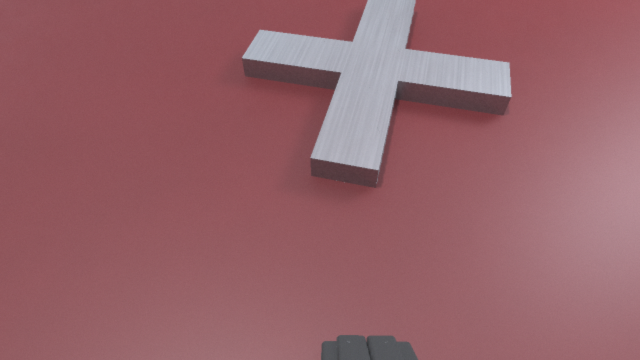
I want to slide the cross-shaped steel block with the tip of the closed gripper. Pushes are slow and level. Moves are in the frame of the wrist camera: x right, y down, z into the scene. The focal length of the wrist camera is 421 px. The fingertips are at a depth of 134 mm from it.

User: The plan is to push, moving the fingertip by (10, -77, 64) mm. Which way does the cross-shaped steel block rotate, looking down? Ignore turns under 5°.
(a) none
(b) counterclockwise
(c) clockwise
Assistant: a

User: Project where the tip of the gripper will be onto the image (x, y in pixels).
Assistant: (372, 134)

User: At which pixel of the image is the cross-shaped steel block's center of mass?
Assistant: (373, 69)

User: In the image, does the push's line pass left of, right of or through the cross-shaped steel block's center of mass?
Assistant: Through it
